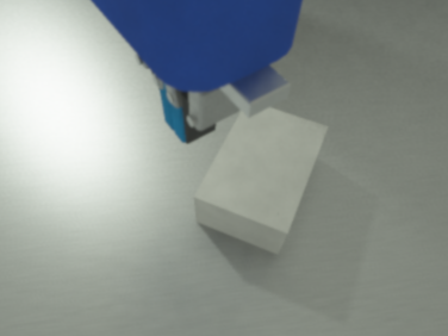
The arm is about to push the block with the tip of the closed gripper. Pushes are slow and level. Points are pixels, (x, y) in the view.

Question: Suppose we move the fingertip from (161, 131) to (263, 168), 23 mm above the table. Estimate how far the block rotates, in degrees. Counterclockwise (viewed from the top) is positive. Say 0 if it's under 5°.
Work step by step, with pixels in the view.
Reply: In the view, it goes mostly right.
The center of mass is at (262, 174). Projected to the push's height, it's at (263, 169).
The push's line passes through the center of mass.
Pushing right, through the center of mass, slides it with almost no turn.
Answer: 0
